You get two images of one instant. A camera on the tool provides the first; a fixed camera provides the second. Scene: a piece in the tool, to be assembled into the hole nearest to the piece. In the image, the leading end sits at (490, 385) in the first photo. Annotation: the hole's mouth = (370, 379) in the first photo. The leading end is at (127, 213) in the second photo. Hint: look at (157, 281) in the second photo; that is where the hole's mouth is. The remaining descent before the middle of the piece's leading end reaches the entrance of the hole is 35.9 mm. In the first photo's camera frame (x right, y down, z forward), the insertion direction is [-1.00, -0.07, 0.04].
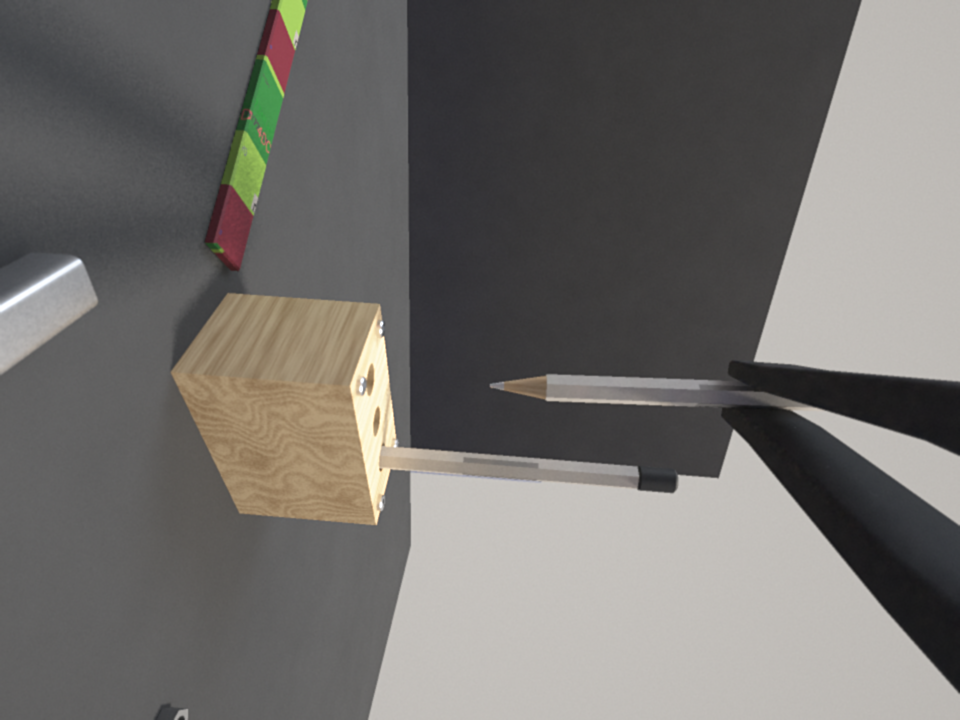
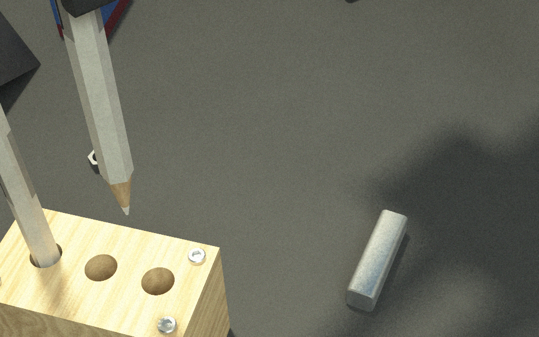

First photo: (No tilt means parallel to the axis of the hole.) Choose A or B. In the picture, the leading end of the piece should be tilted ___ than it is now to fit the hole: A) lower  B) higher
B
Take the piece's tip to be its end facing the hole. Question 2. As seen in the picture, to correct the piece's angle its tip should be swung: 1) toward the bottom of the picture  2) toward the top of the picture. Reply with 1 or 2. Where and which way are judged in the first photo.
2
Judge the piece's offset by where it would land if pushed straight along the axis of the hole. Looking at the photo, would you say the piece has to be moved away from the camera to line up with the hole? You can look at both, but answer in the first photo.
No
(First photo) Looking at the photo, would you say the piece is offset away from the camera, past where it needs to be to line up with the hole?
Yes
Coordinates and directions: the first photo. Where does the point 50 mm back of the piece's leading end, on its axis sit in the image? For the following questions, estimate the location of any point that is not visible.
(655, 391)
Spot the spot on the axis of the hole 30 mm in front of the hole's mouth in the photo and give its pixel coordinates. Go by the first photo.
(469, 387)
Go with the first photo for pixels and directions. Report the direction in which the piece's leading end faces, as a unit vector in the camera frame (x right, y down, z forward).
[-1.00, -0.04, 0.05]
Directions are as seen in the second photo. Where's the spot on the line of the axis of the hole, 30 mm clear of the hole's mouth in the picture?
(142, 219)
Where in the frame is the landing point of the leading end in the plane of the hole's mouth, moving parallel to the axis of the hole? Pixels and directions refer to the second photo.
(147, 289)
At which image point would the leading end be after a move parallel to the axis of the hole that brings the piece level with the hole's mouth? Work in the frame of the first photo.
(373, 376)
